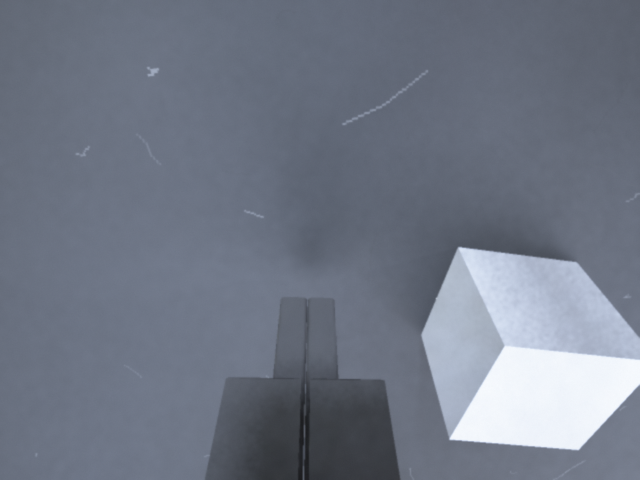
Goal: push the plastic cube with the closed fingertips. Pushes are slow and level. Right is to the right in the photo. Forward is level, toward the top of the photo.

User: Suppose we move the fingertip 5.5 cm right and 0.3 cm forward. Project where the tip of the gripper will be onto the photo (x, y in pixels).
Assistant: (480, 300)

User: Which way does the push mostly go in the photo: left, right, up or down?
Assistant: right

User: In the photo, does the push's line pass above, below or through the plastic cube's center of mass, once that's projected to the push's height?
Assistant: Above it

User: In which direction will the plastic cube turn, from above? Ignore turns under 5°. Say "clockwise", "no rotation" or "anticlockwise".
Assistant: clockwise
